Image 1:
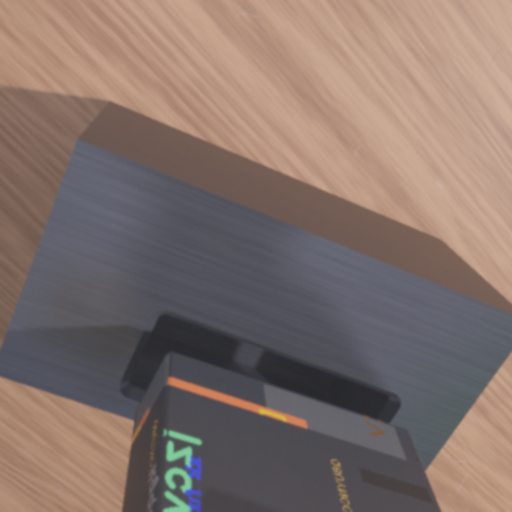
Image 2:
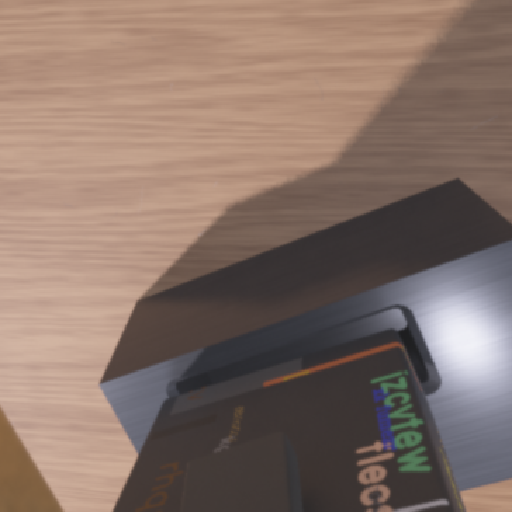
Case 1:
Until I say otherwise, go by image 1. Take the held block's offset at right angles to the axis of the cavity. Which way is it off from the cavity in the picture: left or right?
Right

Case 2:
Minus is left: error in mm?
1.4 mm

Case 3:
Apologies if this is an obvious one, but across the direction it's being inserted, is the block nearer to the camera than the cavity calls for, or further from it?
further

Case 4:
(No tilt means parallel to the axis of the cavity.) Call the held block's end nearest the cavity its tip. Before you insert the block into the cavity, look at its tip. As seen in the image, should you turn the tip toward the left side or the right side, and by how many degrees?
The left side, 3 degrees

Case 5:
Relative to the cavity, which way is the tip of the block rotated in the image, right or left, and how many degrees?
Right, 3 degrees

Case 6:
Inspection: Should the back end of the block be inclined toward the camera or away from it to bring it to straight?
The back end should be inclined 7° toward the camera.

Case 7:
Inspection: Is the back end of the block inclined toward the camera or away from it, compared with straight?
The back end is inclined 7° away from the camera.

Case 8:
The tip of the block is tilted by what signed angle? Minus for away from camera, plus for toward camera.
+7°
